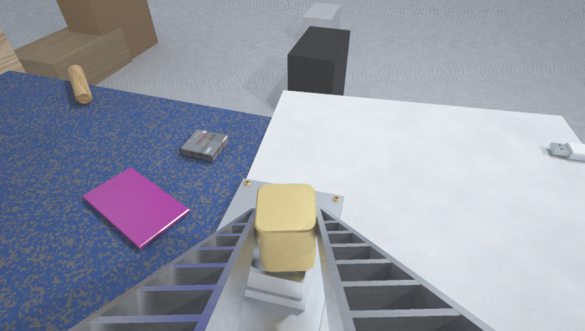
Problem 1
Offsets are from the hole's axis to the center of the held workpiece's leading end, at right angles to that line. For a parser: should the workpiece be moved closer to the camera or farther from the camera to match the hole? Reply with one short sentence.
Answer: It should be moved farther from the camera.
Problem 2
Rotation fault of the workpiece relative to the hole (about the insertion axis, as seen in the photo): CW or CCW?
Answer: CCW
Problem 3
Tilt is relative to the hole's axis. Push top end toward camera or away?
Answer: away
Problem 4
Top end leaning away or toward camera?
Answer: toward
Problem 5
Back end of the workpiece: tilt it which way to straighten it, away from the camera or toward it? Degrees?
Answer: Away from the camera, 4°
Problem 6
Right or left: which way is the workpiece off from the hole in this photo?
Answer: It's off to the right.
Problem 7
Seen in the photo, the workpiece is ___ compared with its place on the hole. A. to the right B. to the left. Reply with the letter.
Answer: A
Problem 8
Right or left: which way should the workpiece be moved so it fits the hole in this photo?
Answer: left
